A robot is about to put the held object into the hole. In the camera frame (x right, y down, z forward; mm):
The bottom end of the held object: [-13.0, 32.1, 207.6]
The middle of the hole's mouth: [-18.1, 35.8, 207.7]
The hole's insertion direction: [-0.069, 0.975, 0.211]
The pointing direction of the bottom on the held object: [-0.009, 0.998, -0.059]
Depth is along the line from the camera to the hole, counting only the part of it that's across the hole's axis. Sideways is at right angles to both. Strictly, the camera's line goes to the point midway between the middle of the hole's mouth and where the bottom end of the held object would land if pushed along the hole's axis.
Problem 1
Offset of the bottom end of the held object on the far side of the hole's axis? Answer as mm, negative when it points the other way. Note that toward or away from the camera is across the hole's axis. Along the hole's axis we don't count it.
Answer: 0.4
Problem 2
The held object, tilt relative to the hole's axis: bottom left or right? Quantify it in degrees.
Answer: right, 3°
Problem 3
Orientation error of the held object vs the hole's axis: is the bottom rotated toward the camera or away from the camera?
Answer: toward
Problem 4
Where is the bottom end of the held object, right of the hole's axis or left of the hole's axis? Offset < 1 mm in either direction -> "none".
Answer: right
